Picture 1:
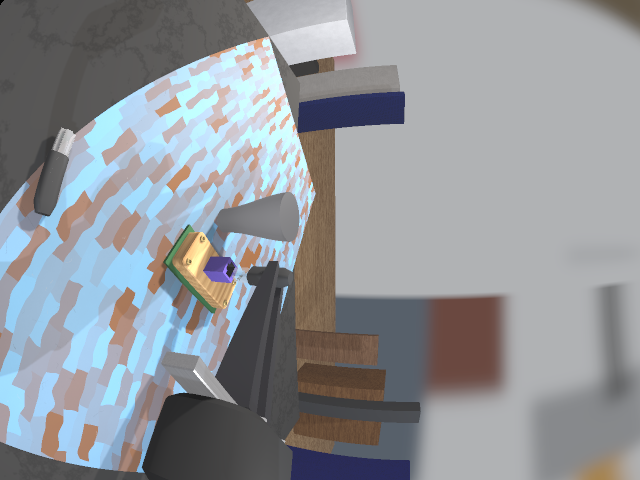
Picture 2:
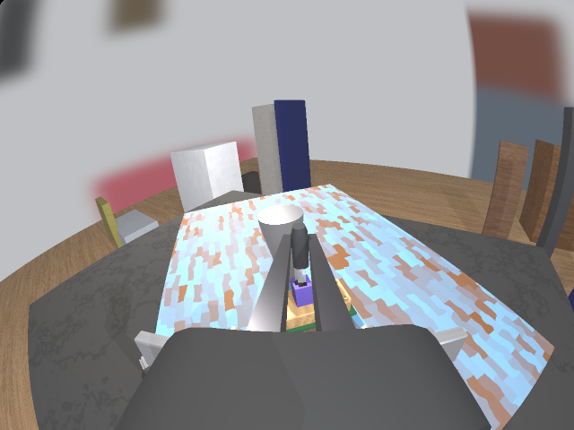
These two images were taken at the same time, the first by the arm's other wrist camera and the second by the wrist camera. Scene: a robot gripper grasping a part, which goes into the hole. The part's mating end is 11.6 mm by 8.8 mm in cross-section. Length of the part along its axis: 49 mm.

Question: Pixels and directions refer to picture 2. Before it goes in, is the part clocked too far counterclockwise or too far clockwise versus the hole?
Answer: clockwise
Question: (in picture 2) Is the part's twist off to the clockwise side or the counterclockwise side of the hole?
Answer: clockwise
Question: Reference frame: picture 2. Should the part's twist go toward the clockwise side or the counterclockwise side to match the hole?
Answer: counterclockwise
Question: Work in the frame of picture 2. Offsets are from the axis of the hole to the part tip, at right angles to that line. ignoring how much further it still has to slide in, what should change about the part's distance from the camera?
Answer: make it farther
